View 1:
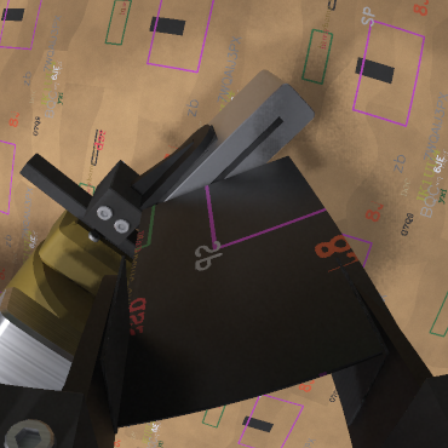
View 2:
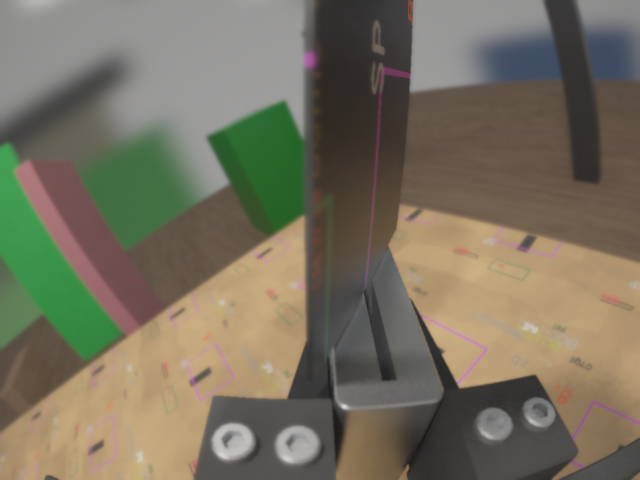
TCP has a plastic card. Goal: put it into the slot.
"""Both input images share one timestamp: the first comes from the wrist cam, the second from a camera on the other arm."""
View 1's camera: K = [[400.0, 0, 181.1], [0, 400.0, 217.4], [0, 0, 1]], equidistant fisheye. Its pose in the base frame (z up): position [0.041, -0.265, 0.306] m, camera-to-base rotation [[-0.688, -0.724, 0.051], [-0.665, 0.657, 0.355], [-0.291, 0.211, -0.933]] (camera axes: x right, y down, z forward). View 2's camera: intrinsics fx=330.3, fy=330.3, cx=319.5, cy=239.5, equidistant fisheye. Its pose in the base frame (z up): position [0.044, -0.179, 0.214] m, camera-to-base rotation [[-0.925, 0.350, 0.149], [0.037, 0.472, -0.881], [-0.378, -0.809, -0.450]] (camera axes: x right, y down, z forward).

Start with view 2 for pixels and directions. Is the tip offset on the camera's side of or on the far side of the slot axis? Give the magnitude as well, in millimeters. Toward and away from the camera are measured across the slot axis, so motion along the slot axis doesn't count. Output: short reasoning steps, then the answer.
View 2: tip at [366, 282], slot at [365, 276]
View 1: tip at [214, 183], slot at [222, 175]
Let g be the gap along the axis, d the offset away from view 2's camera, and s the offset to the right in view 2
s ≈ 0.4 mm
In view 2 it looks -1.2 mm out along the axis: 0.83 g + 0.56 d = -1.2
In view 1 it looks -3.4 mm across the axis (right is positive): 0.93 d + 0.36 s = -3.4
Solving: g = 1.1 mm, d = -3.8 mm
=> 3.8 mm to the camera's side

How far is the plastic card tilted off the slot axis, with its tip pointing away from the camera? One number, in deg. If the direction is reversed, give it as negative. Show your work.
Tip at [366, 282]
50 mm back along its center line: [384, 10]
If it were straight, that would be at [384, 10]
The difference has a component of 0.0 px away from the camera
At about 1.24 px/mm, that's 0.0 / 1.24 = 0.0 mm
Its back end leans asin(0.0 / 50) = 0° that way
=> 0

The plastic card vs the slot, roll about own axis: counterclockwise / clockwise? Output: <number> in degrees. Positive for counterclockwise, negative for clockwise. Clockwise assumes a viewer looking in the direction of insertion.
-25

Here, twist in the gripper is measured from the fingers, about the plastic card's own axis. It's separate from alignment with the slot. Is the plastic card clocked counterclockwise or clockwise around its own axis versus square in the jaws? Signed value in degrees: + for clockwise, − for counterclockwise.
-24
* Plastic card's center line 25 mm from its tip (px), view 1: [221, 218]
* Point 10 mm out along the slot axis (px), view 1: [225, 187]
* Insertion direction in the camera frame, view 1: [0.00, -0.48, 0.88]
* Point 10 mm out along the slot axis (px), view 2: [369, 234]
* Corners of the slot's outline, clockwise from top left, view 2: [347, 221], [355, 221], [397, 379], [382, 380]
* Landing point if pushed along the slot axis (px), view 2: [366, 286]
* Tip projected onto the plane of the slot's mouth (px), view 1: [214, 182]

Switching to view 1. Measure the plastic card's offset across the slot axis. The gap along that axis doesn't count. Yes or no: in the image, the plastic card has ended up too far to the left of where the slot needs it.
Yes
